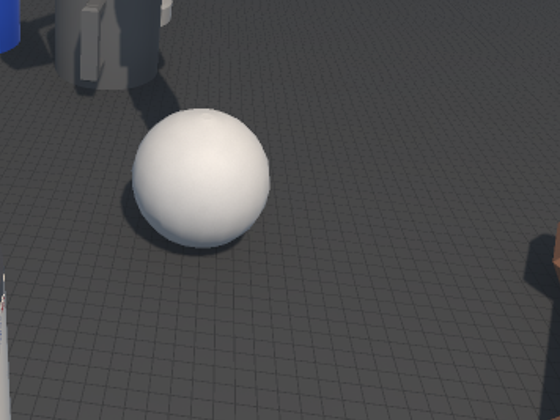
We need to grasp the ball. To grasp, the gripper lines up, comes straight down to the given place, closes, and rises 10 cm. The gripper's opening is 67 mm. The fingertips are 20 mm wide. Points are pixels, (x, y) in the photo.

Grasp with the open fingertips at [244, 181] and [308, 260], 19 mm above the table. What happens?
A finger hits the ball on the way in.
